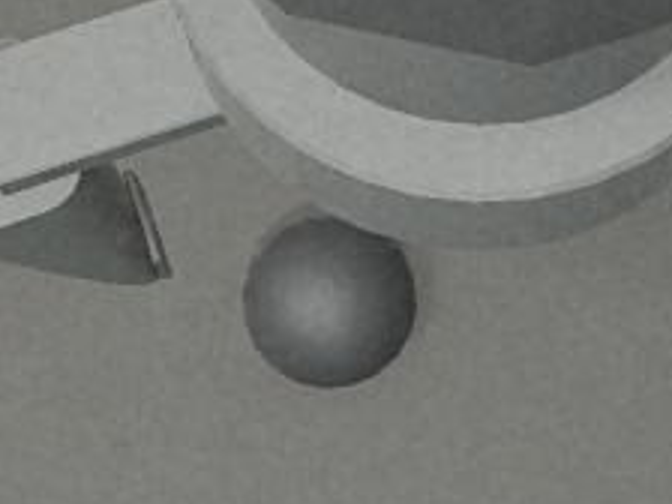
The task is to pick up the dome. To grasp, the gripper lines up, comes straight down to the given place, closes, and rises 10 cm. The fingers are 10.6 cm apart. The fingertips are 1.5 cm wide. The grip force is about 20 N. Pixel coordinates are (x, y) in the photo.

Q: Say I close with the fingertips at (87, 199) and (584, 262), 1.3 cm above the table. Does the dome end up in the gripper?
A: No
